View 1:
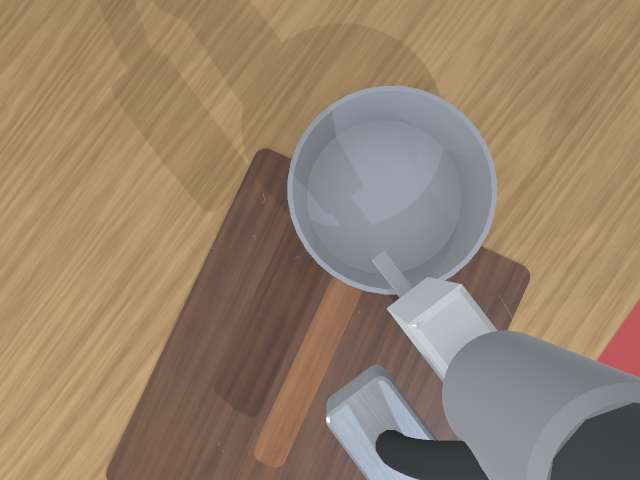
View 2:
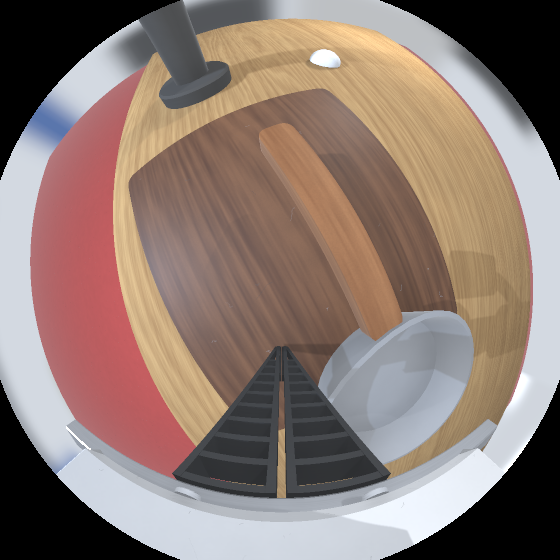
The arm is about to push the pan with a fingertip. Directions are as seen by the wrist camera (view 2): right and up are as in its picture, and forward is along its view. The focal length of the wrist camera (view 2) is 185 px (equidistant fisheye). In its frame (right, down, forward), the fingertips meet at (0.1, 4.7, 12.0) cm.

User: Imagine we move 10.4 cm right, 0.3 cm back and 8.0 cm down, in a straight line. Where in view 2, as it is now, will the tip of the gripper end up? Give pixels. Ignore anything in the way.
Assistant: (393, 415)

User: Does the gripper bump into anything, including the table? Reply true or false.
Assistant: true

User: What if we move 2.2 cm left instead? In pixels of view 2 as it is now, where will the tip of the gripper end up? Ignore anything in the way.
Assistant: (250, 348)

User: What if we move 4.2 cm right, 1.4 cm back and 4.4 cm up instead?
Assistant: (351, 284)
